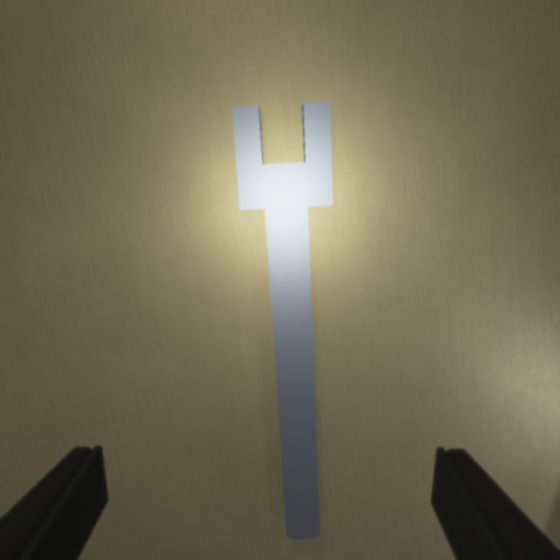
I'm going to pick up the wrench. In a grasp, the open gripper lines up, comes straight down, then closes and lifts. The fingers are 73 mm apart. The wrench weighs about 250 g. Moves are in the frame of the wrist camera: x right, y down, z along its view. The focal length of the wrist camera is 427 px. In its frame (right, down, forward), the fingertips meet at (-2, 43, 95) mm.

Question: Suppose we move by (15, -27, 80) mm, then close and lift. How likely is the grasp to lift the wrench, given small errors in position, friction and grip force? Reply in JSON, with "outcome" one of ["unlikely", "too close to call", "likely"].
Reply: {"outcome": "likely"}
